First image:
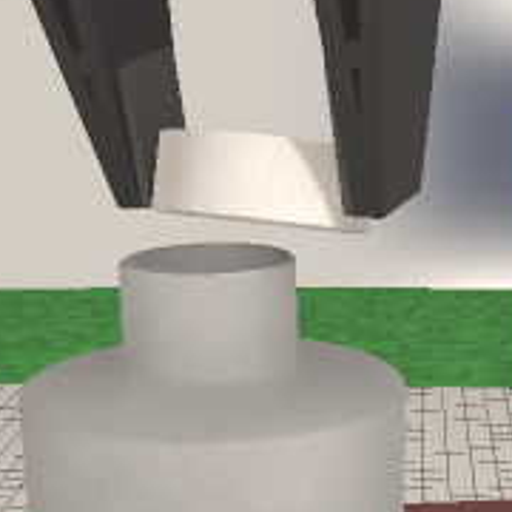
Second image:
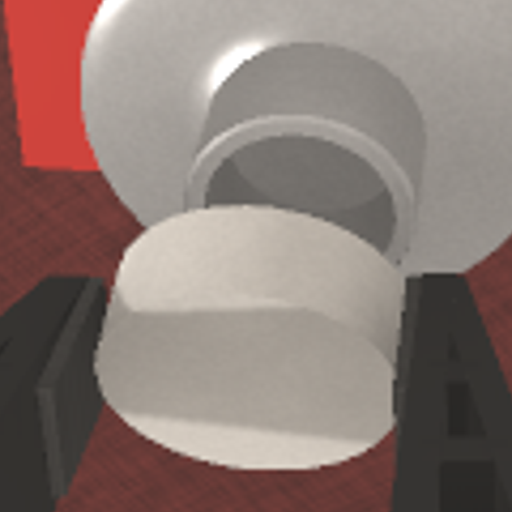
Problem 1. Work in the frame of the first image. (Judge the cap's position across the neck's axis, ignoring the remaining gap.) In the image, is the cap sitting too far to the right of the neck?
Yes
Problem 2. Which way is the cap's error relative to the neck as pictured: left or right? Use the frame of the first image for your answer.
Right
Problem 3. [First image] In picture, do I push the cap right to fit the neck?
No
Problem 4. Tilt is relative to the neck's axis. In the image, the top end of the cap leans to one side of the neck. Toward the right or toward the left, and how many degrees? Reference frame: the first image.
Toward the right, 8°
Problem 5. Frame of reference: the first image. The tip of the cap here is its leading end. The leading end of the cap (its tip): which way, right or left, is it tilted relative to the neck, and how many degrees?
Left, 8°
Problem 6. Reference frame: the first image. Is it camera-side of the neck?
No.
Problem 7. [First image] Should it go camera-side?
Yes.
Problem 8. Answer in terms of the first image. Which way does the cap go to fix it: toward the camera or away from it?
Toward the camera, 4.9 mm.
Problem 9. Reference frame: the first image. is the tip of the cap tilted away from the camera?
no
